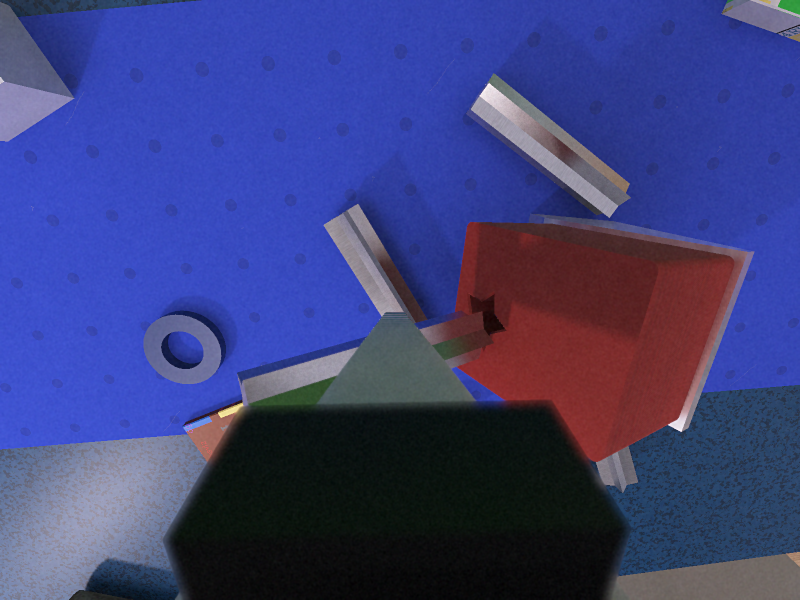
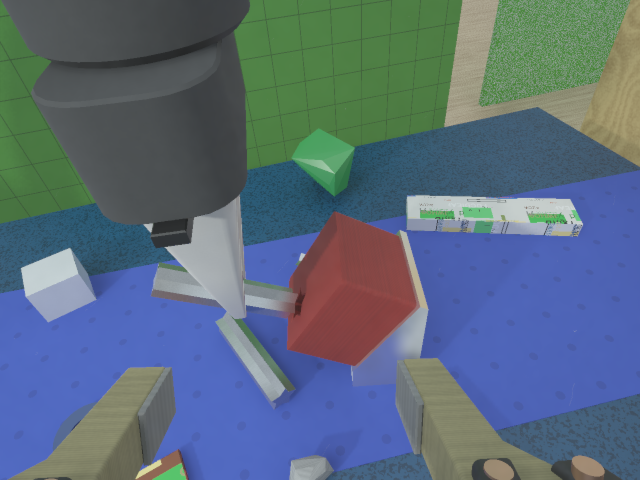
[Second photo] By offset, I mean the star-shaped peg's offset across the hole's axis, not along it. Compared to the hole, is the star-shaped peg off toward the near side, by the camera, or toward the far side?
Toward the near side, 5 mm.
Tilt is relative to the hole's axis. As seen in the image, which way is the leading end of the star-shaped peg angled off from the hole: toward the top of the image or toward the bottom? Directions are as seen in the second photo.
top
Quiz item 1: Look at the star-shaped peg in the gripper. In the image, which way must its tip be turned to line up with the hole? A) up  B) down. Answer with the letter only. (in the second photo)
B
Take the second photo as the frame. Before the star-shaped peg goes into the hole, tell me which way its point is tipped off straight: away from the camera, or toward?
Away
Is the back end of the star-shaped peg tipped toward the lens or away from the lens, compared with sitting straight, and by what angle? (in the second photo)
Toward the lens, 4.5°
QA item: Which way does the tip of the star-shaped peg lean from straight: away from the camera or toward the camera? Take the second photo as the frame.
The tip leans 4.5° away from the camera.
